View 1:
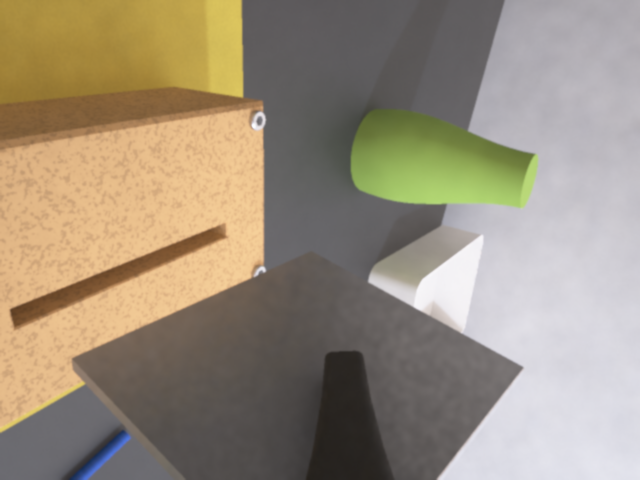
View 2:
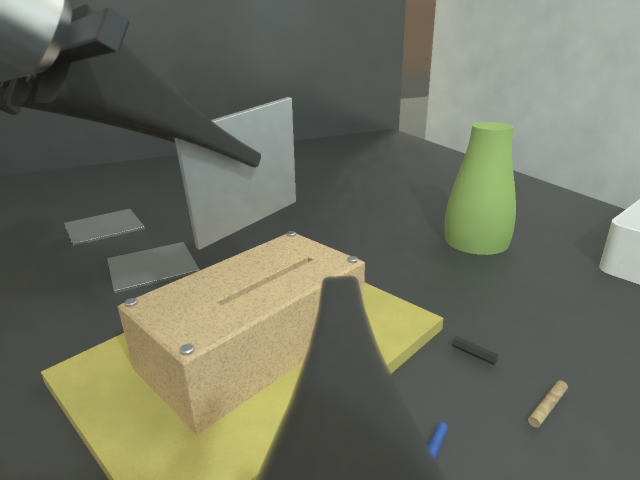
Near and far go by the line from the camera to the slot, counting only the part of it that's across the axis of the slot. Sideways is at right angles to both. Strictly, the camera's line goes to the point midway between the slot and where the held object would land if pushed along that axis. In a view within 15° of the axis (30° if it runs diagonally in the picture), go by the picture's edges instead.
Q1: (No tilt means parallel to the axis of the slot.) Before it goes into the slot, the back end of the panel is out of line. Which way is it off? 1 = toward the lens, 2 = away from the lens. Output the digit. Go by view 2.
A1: 1

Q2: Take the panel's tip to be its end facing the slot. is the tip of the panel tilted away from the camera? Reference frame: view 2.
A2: yes

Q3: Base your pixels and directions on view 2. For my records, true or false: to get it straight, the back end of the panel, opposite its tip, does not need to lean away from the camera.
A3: False

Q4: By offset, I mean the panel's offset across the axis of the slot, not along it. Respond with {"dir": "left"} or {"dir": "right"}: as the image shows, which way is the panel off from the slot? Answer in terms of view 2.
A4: {"dir": "left"}

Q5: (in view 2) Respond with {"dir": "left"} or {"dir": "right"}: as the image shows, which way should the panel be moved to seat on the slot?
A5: {"dir": "right"}
